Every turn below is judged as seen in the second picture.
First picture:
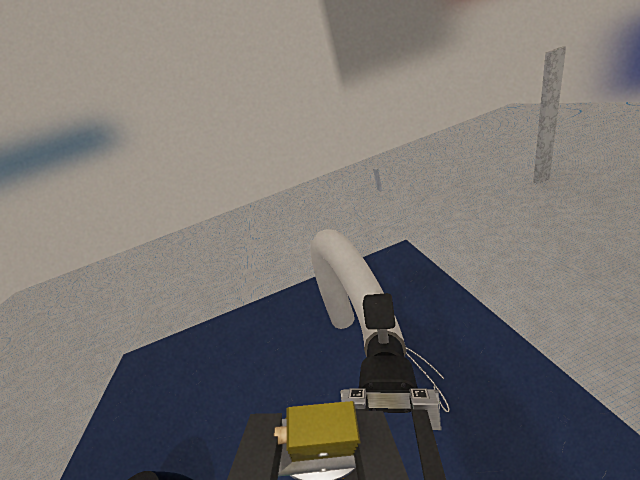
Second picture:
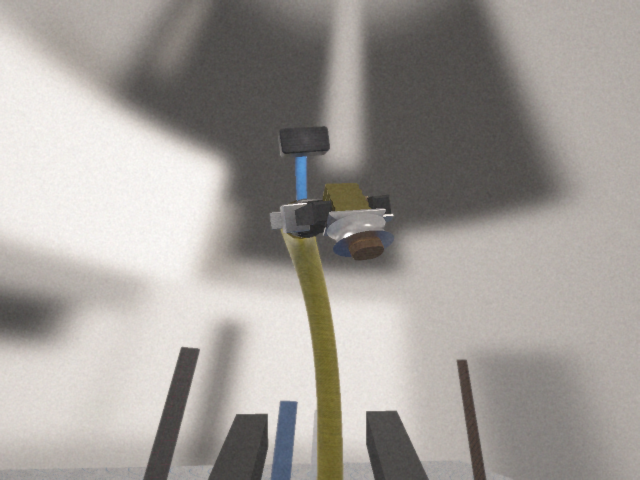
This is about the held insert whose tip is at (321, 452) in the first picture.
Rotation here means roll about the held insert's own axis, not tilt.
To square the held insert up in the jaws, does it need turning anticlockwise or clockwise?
Anticlockwise
